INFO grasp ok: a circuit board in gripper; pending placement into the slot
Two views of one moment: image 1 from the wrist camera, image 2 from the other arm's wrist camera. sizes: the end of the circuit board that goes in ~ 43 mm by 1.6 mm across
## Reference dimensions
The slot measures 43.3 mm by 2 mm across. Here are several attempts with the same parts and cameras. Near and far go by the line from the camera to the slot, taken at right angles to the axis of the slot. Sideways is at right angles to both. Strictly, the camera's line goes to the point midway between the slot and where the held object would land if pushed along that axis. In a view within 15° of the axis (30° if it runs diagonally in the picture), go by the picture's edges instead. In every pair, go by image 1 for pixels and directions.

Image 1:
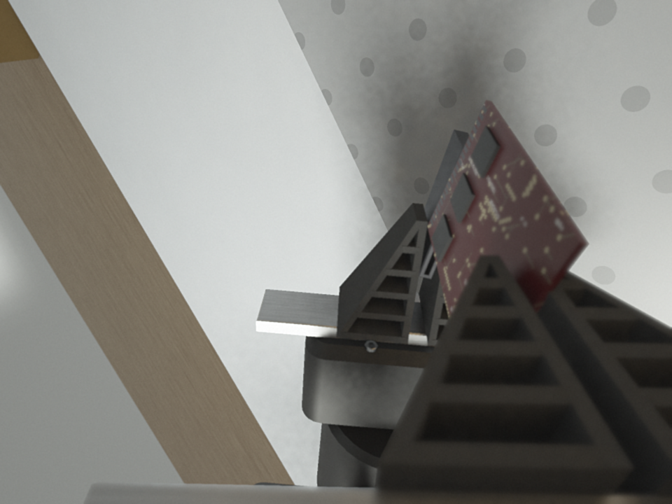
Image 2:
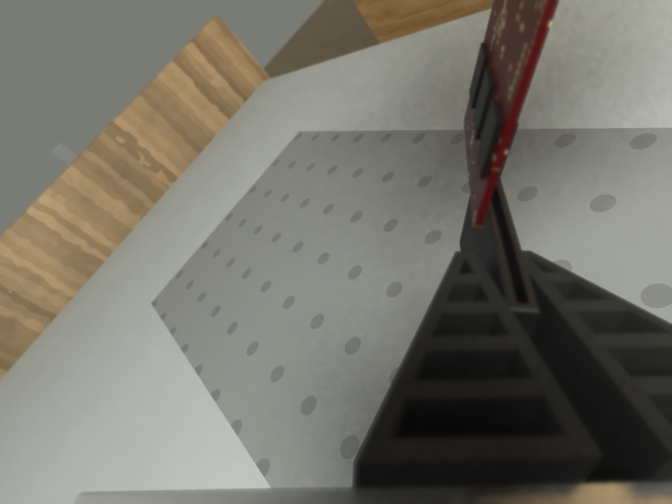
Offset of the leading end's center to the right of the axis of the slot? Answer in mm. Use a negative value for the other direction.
8
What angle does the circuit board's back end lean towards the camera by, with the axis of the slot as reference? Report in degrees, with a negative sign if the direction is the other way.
-5
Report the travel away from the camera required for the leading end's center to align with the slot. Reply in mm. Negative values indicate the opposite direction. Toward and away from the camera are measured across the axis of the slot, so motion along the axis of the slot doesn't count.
18
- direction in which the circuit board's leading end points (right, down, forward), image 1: [0.02, -0.62, 0.78]
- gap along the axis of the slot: 2 mm

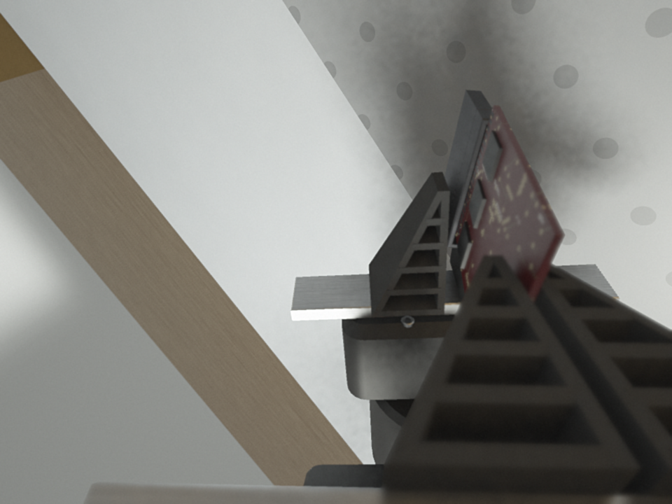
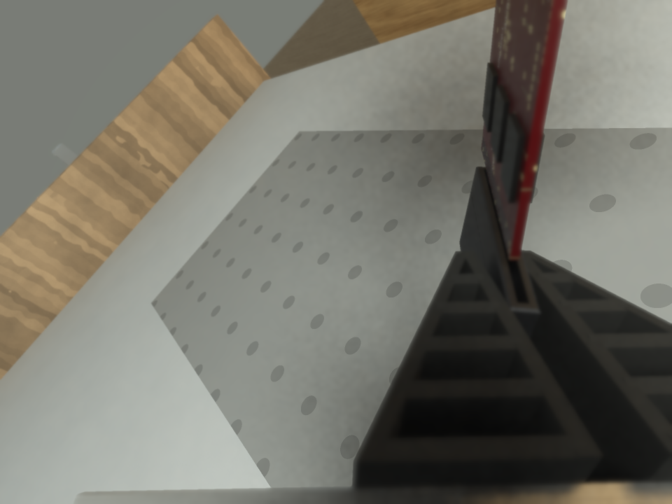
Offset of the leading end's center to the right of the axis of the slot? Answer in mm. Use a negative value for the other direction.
3
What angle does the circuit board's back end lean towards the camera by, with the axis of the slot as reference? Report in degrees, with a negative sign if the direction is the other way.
5
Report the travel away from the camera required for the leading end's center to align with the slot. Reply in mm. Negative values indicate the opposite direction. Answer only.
6
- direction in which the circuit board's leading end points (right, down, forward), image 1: [0.12, -0.59, 0.80]
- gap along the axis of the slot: 3 mm

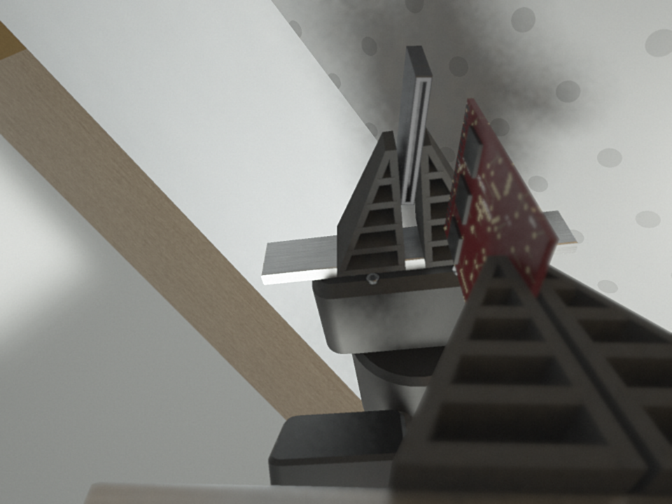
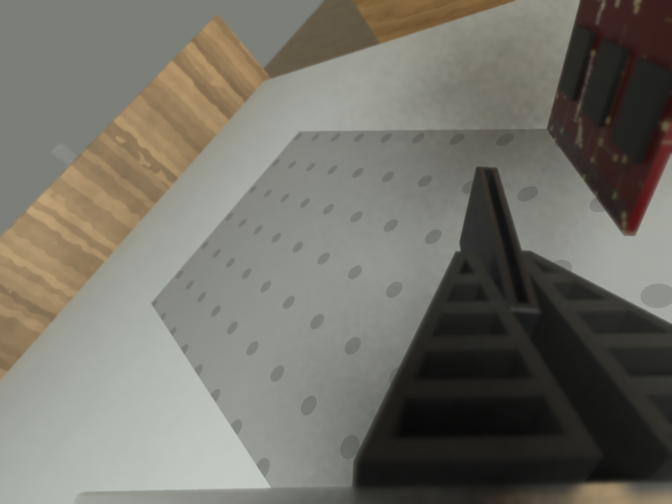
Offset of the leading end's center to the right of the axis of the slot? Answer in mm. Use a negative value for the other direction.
10
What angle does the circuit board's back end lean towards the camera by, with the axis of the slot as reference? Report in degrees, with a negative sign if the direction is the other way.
6
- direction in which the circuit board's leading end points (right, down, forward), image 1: [0.02, -0.62, 0.78]
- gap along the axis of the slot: 12 mm

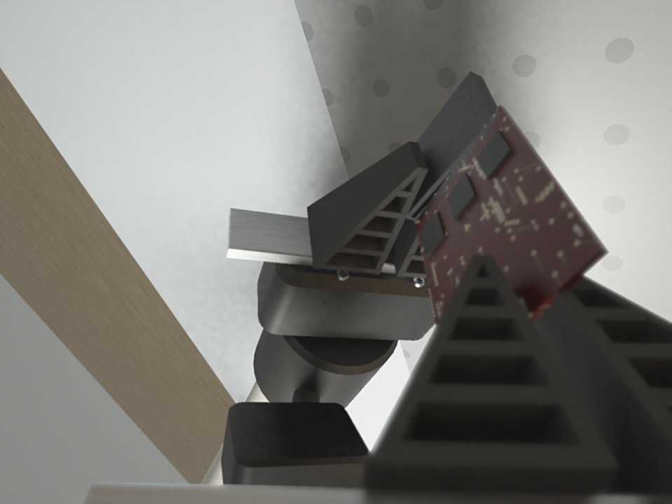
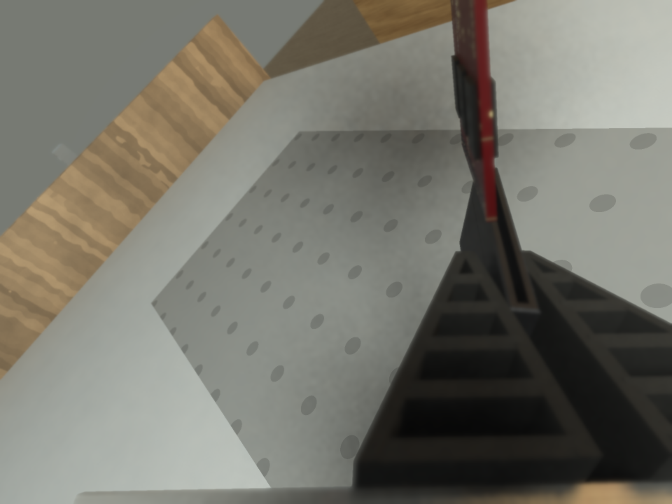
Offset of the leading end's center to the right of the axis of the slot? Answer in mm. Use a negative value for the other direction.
2
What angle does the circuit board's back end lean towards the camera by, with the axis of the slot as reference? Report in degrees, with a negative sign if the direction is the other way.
17
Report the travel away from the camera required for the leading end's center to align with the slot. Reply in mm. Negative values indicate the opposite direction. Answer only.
9
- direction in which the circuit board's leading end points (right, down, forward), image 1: [0.02, -0.62, 0.78]
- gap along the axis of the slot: 6 mm

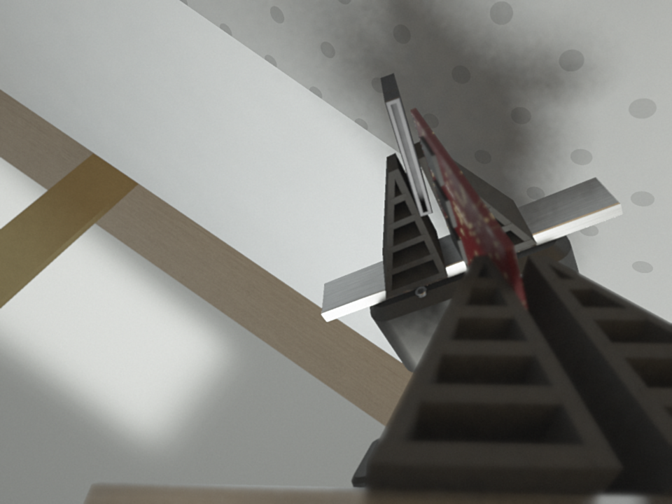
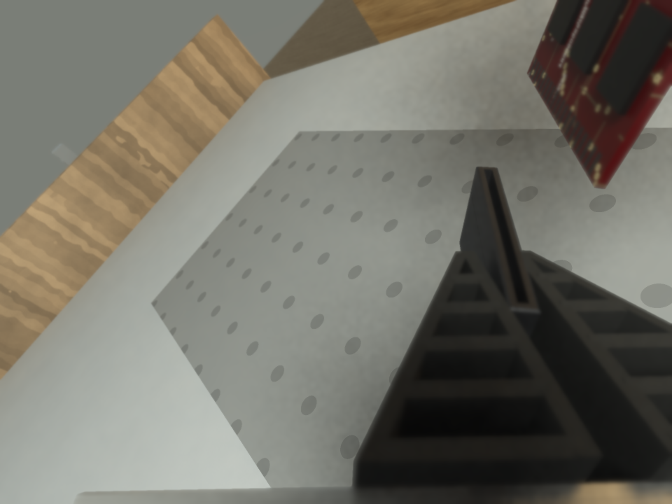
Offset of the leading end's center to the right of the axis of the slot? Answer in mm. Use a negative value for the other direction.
6
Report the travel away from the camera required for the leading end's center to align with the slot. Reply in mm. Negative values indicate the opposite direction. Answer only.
5
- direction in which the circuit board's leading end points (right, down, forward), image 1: [-0.11, -0.60, 0.79]
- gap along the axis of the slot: 20 mm
